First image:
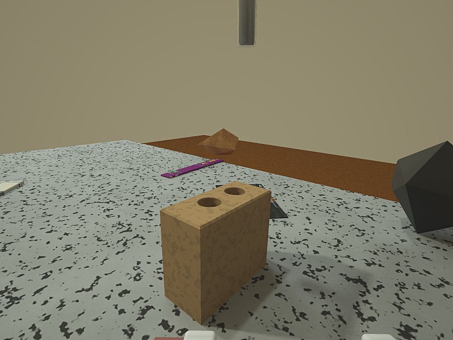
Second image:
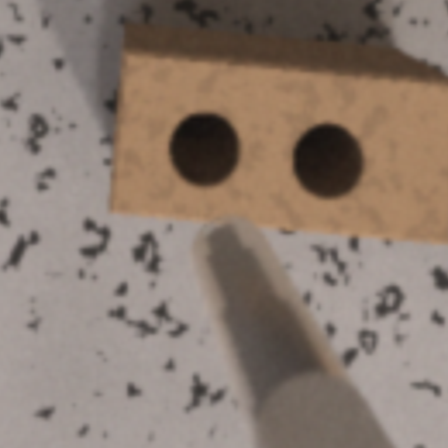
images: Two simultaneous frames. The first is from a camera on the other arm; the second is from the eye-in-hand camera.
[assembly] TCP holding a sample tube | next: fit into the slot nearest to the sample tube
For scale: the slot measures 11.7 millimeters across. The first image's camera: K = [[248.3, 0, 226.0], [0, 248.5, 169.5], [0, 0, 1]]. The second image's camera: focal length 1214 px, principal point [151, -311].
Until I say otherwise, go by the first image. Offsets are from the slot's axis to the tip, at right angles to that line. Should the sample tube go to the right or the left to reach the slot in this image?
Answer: The left
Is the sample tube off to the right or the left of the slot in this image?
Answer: The right
